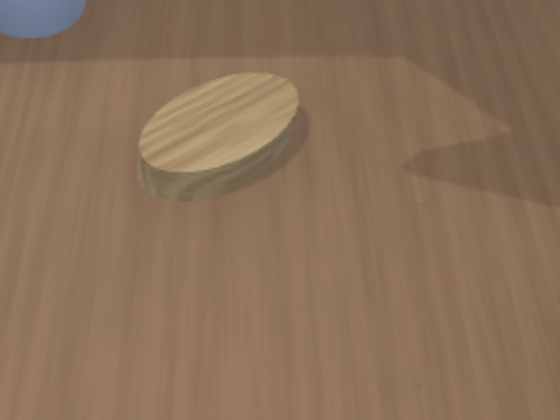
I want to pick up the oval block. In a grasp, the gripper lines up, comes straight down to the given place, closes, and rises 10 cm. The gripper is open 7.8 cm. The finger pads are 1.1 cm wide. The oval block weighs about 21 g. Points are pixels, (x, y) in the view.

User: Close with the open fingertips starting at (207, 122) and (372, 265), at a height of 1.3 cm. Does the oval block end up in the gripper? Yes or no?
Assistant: No
